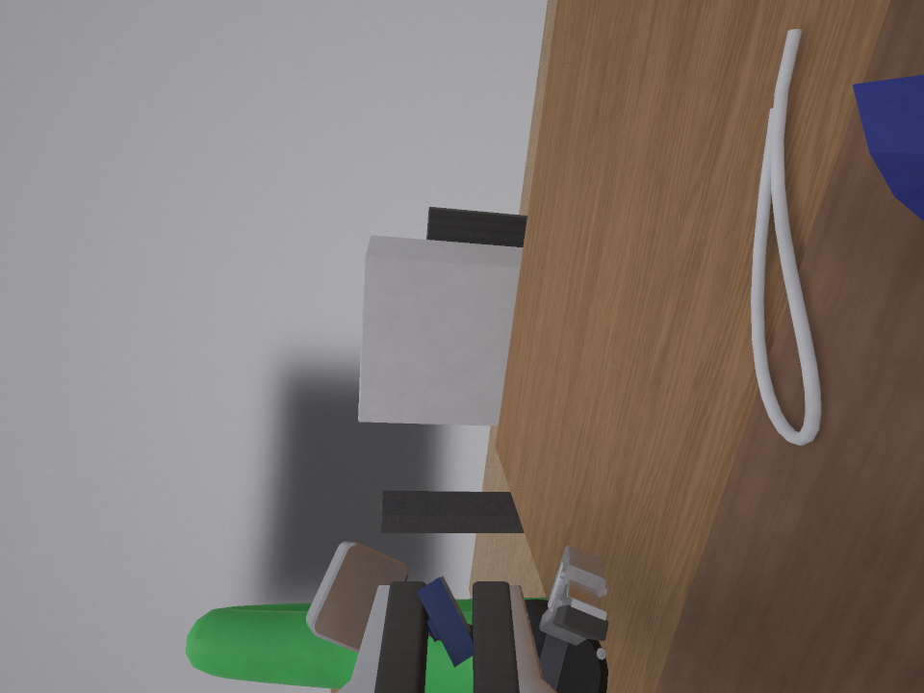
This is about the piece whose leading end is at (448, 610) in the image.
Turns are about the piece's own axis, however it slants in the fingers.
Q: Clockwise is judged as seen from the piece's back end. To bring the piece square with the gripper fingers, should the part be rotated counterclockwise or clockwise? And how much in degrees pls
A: 30 degrees clockwise
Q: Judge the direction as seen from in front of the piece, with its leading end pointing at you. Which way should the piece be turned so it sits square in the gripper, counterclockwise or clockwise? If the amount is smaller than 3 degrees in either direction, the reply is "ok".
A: Counterclockwise
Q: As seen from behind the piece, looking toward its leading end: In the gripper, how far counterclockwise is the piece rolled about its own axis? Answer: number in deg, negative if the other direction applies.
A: 30
